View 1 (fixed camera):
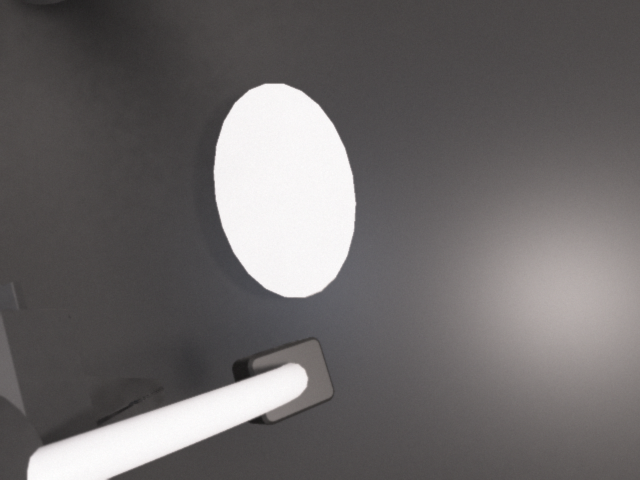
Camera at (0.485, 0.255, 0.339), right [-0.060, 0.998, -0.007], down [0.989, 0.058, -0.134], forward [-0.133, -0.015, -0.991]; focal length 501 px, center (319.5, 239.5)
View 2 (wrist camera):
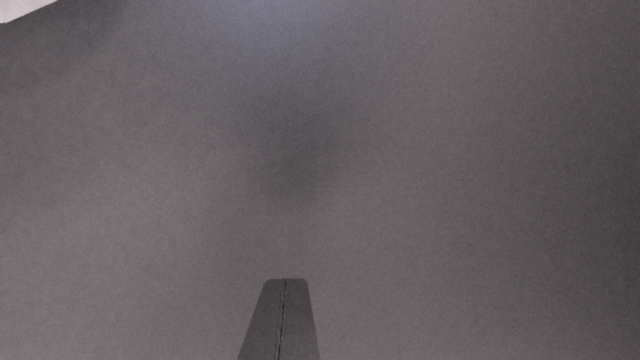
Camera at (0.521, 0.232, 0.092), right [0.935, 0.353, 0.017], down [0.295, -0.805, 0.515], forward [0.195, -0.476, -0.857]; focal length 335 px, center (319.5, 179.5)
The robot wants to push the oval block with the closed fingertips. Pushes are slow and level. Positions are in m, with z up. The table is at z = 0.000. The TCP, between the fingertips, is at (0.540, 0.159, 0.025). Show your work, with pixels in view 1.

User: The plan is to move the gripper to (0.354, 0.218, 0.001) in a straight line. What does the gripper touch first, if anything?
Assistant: Path of the gripper's tip: (159, 389) to (280, 117)
Height above the table: 0.025 m to 0.001 m
After 0.100 m, a finger hits the oval block at (223, 227).
Answer: The oval block
